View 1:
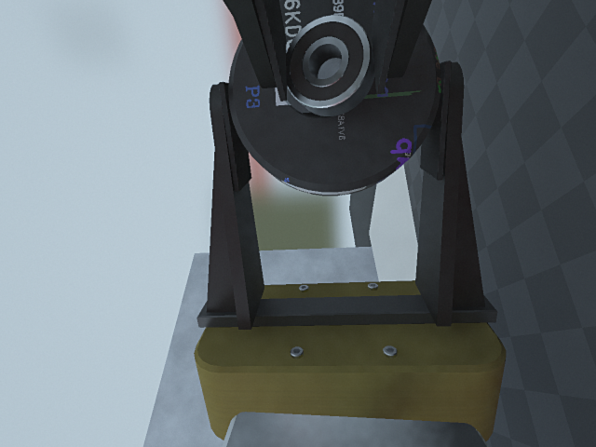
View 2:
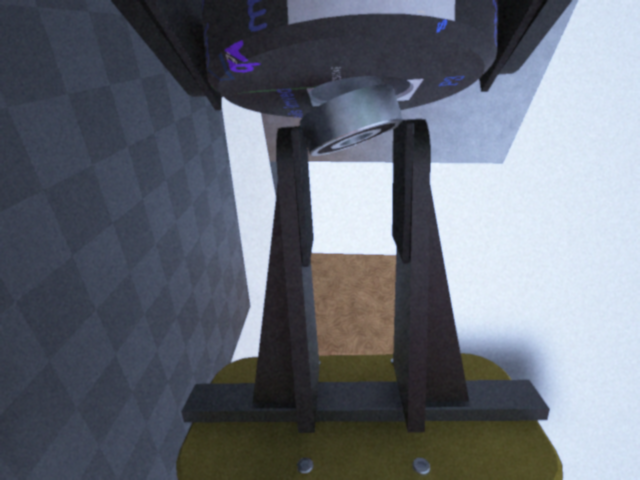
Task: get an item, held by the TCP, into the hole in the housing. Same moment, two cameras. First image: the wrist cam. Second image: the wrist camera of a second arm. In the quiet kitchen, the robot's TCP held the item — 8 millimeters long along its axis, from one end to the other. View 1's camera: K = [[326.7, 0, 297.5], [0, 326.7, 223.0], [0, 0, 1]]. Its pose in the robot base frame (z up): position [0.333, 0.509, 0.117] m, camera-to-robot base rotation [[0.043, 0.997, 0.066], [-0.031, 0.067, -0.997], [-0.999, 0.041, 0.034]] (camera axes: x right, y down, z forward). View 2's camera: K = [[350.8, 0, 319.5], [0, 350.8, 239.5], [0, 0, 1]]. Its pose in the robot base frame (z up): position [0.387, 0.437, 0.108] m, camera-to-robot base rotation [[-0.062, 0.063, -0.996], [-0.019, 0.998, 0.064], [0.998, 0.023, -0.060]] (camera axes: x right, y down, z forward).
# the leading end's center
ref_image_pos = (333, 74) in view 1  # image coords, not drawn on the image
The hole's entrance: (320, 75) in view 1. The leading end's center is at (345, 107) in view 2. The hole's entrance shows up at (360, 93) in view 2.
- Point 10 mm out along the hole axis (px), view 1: (319, 58)
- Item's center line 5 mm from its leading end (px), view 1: (328, 66)
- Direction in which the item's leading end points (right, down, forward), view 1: [0.37, -0.01, 0.93]
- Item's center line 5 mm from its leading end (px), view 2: (351, 126)
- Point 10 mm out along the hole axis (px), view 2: (361, 133)
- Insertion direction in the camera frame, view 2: [-0.05, -0.99, -0.13]
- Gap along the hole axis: 3.6 mm
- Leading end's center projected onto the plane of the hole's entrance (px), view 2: (345, 92)
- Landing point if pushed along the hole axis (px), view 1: (333, 79)
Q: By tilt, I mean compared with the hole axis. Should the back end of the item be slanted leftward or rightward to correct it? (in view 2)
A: It should be slanted leftward.
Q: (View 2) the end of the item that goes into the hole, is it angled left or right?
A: left
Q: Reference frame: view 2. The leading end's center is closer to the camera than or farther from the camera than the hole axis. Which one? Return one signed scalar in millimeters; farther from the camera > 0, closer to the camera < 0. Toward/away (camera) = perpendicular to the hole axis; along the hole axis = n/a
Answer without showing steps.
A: -1.8
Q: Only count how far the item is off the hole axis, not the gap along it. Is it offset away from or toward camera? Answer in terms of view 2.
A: Toward
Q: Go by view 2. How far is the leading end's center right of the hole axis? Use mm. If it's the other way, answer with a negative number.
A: -3.8
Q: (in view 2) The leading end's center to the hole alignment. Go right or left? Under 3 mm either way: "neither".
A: Right
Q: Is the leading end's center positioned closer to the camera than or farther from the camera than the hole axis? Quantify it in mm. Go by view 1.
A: 1.6 mm closer
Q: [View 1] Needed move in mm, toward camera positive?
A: -1.6 mm
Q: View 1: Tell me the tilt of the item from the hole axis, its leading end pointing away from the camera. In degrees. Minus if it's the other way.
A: 1
